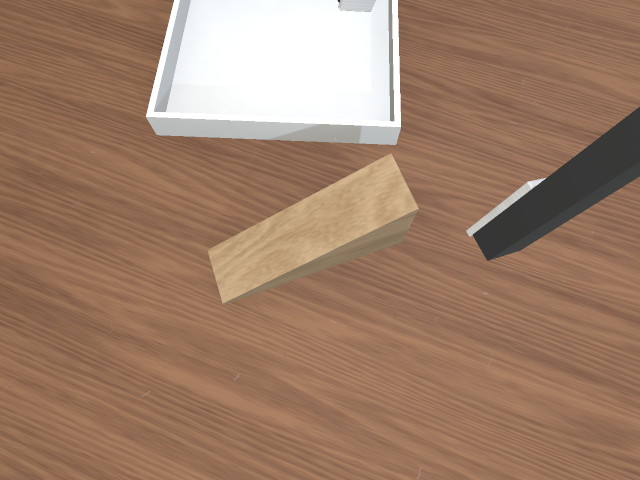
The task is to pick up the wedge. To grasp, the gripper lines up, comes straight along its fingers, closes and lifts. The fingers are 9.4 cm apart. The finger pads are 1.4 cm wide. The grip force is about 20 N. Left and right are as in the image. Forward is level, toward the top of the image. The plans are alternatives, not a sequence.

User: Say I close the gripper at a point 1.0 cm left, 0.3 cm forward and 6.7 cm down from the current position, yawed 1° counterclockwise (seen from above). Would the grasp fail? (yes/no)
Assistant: yes

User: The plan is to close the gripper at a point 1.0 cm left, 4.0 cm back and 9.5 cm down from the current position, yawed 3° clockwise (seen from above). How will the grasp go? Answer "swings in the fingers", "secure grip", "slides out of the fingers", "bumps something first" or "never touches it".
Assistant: bumps something first

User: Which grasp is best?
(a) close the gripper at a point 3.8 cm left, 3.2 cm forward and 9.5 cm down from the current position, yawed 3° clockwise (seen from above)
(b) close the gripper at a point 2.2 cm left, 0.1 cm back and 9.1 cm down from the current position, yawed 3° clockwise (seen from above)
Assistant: (b)

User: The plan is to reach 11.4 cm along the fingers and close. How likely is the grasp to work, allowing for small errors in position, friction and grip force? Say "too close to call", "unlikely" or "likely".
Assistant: likely

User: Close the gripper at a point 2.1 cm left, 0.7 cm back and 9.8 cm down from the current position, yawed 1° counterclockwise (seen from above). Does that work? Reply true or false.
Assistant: true

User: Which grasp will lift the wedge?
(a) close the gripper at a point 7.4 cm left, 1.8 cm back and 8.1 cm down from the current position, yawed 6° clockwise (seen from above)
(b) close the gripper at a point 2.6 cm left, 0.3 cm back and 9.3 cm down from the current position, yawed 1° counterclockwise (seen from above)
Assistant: (b)

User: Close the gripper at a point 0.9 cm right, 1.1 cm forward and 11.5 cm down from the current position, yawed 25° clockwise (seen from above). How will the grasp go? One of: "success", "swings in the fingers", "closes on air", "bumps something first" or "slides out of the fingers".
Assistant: bumps something first
